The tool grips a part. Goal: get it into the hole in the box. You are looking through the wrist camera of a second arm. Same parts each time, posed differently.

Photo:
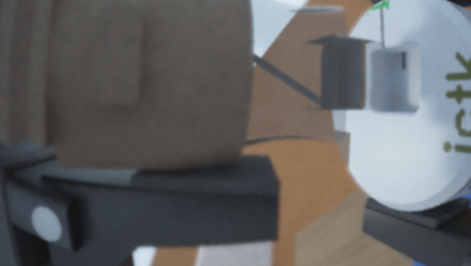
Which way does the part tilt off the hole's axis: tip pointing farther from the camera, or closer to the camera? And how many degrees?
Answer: 0.0 deg
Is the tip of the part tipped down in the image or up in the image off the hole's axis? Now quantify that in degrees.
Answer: 0.0 deg
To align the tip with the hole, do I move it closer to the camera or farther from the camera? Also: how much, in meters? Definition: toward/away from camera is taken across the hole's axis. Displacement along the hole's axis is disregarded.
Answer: 0.0000 m
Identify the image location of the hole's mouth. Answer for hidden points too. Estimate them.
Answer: (393, 79)
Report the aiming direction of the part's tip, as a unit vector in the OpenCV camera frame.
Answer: [0.92, 0.03, 0.38]
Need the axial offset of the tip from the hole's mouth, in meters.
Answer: 0.0075 m

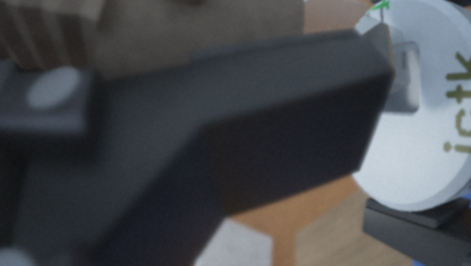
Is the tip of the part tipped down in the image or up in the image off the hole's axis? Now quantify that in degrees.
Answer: Down, 8.7 deg
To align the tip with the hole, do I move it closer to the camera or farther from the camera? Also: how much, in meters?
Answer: Closer, 0.0003 m
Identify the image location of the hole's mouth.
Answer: (393, 79)
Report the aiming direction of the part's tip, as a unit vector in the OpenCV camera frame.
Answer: [0.91, 0.18, 0.38]
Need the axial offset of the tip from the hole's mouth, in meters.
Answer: 0.0018 m

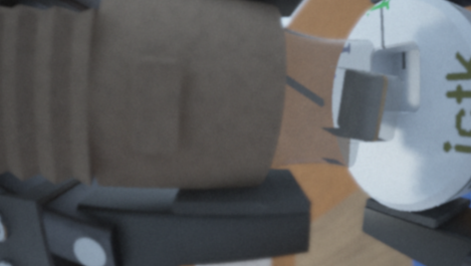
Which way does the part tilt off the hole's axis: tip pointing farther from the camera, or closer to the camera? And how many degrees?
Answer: Closer, 1.7 deg
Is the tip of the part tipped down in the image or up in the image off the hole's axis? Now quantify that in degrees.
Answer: Down, 1.7 deg
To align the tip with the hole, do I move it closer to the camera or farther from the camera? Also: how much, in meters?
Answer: Closer, 0.0002 m
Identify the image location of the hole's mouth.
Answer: (393, 79)
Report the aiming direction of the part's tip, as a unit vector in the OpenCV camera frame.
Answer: [0.93, 0.06, 0.35]
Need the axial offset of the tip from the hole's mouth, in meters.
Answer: 0.0031 m

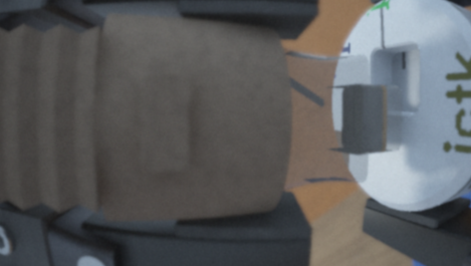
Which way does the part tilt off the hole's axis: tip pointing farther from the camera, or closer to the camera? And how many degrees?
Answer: Closer, 0.1 deg
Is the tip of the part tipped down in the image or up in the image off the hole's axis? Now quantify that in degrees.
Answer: Down, 0.1 deg
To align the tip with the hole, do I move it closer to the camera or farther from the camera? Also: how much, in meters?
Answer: Closer, 0.0004 m
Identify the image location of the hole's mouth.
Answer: (393, 79)
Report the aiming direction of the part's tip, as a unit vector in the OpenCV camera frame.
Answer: [0.92, 0.03, 0.38]
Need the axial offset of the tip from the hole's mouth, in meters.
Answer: 0.0025 m

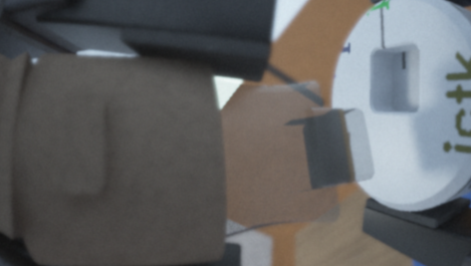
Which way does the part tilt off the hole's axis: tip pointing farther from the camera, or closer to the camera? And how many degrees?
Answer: 0.0 deg
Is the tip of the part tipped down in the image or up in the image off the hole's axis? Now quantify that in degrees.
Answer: 0.0 deg
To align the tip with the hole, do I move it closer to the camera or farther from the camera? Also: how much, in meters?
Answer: Farther, 0.0006 m
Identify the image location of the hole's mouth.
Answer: (393, 79)
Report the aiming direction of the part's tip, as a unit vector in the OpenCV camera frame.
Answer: [0.92, 0.03, 0.38]
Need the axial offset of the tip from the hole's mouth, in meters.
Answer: 0.0108 m

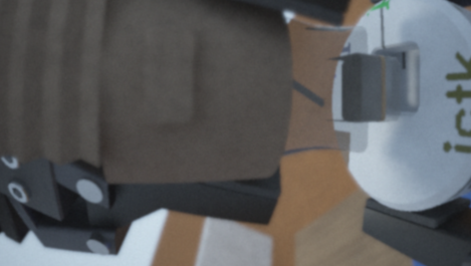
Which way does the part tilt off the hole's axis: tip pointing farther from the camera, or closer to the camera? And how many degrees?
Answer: 0.0 deg
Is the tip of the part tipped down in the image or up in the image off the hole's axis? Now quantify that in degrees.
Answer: 0.0 deg
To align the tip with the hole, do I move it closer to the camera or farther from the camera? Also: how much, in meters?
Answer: Closer, 0.0011 m
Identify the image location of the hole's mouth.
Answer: (393, 79)
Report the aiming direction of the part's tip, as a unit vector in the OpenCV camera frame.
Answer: [0.92, 0.03, 0.38]
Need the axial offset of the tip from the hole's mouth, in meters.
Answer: 0.0021 m

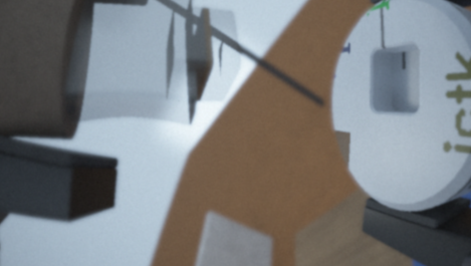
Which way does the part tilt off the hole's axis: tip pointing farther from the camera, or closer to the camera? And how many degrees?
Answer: 0.0 deg
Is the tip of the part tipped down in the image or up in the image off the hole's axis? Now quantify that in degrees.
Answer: 0.0 deg
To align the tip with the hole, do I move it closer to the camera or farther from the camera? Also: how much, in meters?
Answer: Closer, 0.0059 m
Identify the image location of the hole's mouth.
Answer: (393, 79)
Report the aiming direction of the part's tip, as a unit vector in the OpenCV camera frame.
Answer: [0.92, 0.03, 0.38]
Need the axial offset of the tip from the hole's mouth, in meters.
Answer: 0.0286 m

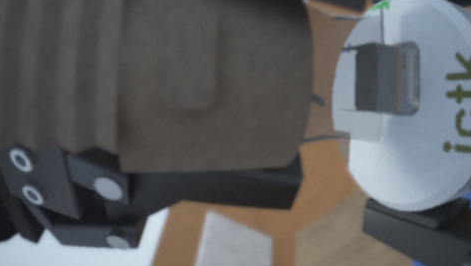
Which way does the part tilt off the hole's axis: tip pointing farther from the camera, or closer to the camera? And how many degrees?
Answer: 0.0 deg
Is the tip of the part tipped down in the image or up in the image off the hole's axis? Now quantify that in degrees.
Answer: Down, 0.1 deg
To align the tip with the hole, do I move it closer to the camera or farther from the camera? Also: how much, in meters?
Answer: Farther, 0.0002 m
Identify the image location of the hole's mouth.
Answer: (393, 79)
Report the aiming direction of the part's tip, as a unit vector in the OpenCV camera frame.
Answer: [0.92, 0.03, 0.38]
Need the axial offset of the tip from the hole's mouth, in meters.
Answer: 0.0002 m
